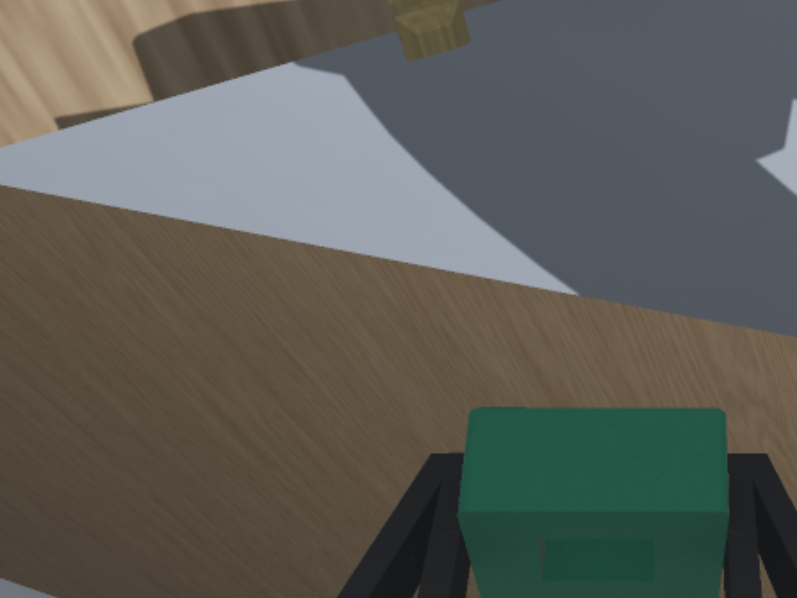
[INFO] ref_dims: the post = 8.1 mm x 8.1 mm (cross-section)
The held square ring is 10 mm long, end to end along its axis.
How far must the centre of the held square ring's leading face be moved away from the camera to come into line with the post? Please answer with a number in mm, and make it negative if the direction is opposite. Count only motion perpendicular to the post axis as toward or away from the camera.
-4.2
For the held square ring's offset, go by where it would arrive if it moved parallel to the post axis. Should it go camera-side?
Yes.
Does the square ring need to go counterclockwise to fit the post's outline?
Yes
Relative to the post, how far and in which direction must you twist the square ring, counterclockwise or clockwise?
Twist it 3° counterclockwise.
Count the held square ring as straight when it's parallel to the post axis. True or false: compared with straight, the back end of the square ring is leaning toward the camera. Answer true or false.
true
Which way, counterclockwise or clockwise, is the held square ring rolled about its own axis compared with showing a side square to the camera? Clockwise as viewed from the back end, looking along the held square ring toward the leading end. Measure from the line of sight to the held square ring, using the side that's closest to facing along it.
counterclockwise
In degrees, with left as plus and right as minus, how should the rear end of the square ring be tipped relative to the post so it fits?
-21°
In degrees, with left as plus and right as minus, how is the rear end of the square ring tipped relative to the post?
+21°
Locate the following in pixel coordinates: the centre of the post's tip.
(437, 41)
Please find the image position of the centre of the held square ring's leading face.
(601, 460)
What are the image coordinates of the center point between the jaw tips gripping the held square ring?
(600, 477)
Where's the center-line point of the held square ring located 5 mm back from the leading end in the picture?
(599, 510)
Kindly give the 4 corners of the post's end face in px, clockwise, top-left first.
(416, 35), (451, 24), (457, 47), (423, 58)
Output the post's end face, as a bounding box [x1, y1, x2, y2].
[416, 24, 457, 58]
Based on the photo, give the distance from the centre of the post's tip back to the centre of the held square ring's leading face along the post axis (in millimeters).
55.8 mm
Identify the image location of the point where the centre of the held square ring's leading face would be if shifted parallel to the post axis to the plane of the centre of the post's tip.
(456, 60)
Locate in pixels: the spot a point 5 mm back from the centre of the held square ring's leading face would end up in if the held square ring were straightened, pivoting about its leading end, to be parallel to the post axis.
(617, 506)
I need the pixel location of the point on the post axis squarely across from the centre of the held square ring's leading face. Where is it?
(581, 448)
